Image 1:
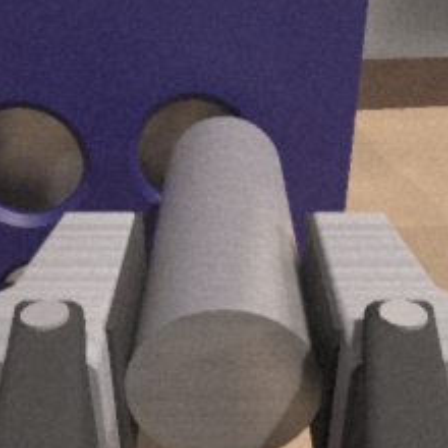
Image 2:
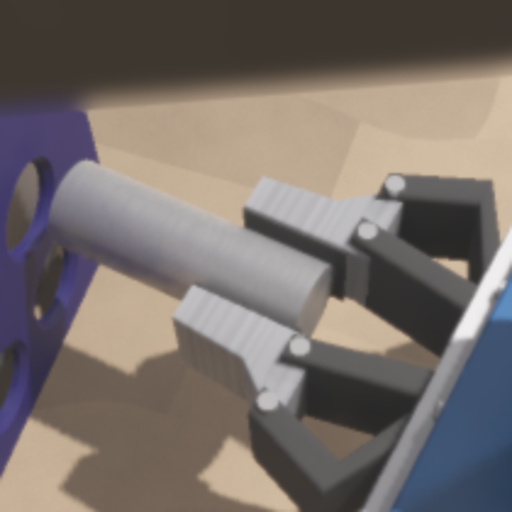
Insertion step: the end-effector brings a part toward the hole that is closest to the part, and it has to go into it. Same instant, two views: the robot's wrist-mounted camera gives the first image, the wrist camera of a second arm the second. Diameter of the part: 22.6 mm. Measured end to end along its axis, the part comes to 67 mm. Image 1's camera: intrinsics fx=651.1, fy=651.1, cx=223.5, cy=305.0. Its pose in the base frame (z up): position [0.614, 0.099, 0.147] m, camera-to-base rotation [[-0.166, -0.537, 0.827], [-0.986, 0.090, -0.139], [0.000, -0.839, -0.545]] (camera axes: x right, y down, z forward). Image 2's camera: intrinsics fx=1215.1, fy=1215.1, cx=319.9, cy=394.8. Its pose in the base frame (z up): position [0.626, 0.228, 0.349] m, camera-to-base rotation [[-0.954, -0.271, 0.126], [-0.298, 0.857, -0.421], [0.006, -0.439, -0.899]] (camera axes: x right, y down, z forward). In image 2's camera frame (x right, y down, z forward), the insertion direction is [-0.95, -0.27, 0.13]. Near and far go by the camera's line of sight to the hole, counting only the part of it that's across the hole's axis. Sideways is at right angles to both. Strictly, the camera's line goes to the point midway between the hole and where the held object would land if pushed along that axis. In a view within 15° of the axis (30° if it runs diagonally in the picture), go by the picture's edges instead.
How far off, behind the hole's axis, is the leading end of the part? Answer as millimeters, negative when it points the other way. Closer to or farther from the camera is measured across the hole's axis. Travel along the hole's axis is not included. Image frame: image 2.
2.8
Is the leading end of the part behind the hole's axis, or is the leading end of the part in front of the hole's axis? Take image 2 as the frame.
behind
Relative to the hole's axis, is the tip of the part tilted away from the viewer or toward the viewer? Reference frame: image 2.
away
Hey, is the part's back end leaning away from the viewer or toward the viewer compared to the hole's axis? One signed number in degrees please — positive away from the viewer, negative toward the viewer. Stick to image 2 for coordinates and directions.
-5
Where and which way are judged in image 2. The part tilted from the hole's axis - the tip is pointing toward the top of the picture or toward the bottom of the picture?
up
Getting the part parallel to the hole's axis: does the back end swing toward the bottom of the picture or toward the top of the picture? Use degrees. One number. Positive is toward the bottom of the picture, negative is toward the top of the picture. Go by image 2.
-8
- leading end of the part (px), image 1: (224, 172)
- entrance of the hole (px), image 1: (192, 157)
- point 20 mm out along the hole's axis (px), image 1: (206, 194)
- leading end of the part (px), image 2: (73, 203)
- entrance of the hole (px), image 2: (31, 209)
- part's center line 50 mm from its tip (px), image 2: (251, 281)
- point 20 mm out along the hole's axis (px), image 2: (106, 230)
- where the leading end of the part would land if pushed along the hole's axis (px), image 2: (39, 193)
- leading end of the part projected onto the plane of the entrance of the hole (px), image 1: (216, 156)
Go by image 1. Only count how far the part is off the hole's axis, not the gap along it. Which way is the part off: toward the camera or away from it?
Away from the camera, 2.0 mm.
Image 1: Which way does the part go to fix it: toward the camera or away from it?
Toward the camera, 2.0 mm.
